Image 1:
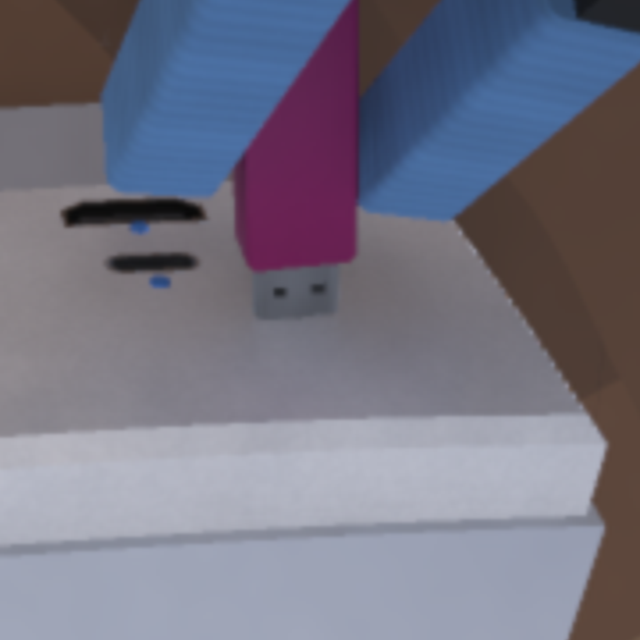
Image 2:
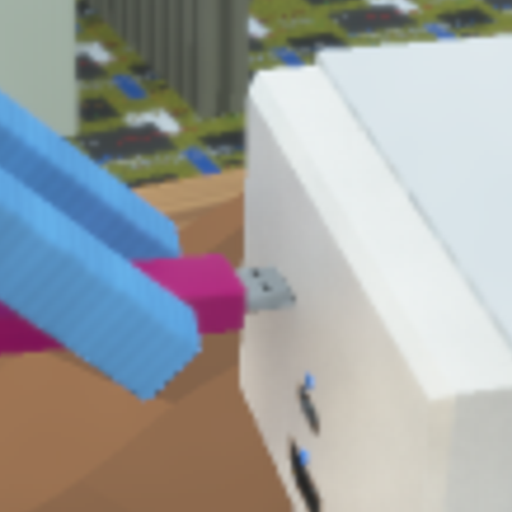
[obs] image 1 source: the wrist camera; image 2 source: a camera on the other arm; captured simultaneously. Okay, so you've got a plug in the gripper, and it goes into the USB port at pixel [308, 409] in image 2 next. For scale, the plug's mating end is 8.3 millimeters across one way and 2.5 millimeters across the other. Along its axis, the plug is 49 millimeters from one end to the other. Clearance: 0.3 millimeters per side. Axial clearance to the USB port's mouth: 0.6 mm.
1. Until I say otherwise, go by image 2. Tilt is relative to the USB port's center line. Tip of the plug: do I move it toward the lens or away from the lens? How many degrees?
Toward the lens, 7.2°
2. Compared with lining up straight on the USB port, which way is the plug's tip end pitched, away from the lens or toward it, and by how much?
Away from the lens, 7.2°
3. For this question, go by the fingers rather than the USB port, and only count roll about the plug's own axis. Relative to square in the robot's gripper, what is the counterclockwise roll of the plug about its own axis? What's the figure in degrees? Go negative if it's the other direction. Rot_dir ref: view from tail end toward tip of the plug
-0.6
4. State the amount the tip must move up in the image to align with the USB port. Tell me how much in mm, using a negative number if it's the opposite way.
-16.1
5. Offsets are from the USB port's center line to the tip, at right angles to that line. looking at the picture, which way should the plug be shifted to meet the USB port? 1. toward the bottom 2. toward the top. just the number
1
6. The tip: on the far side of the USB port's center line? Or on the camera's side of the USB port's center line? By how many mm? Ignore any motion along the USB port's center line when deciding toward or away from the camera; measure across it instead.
Far side, 3.8 mm
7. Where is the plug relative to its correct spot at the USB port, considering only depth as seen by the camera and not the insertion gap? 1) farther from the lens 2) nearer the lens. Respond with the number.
1
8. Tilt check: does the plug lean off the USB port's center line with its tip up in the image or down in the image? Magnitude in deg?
Down, 0.1°
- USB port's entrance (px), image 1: (152, 262)
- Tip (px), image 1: (295, 311)
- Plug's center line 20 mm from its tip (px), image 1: (293, 127)
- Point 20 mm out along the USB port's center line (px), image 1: (154, 79)
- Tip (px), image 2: (283, 286)
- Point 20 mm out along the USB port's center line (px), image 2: (155, 427)
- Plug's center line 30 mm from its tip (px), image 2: (60, 308)
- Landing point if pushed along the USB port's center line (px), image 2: (288, 286)
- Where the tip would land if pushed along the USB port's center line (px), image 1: (295, 316)
